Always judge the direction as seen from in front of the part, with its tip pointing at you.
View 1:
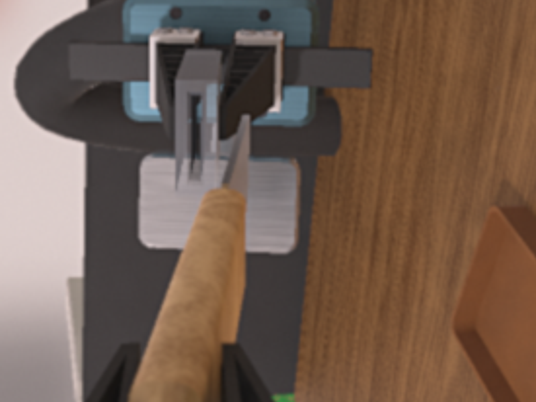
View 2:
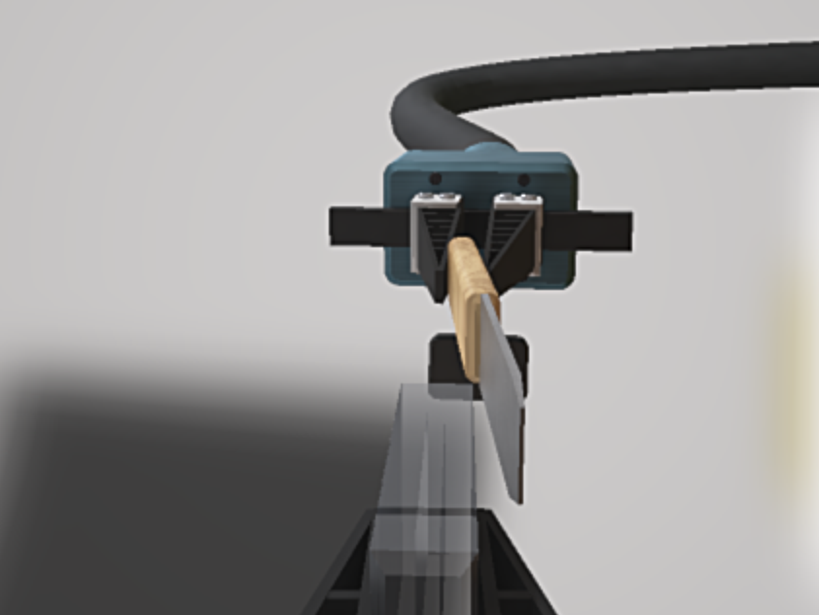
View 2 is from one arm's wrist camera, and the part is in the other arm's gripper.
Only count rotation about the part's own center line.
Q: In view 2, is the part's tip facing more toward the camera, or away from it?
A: toward
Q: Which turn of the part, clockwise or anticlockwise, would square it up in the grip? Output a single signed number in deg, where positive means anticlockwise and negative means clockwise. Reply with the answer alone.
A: 0
